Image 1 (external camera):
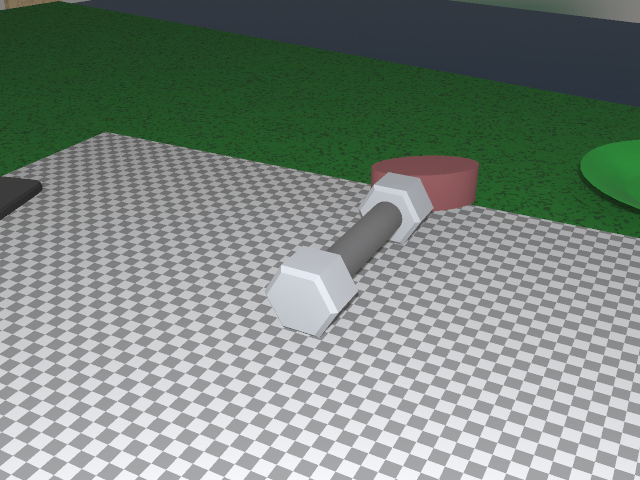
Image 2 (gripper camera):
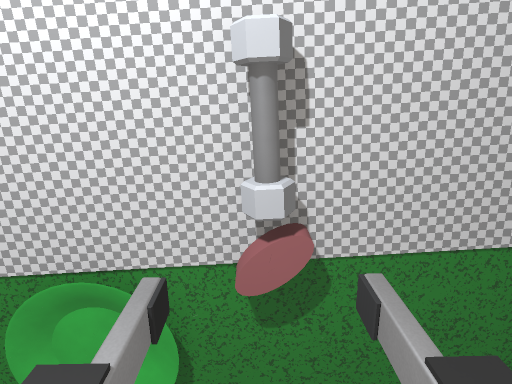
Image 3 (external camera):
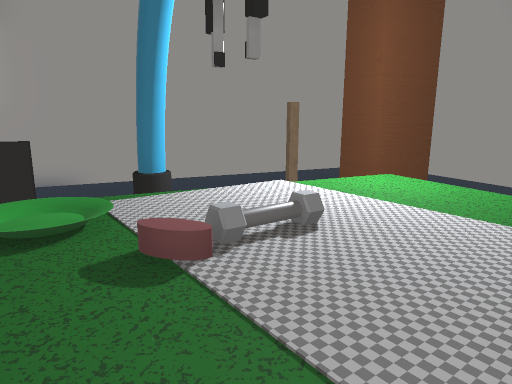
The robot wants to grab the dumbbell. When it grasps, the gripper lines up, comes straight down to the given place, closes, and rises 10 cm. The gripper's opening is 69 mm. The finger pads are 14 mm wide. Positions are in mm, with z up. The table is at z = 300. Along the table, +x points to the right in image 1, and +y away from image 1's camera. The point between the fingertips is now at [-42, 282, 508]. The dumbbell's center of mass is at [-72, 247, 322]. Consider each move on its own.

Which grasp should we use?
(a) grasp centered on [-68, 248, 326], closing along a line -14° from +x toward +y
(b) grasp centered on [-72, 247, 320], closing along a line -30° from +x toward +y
(b)
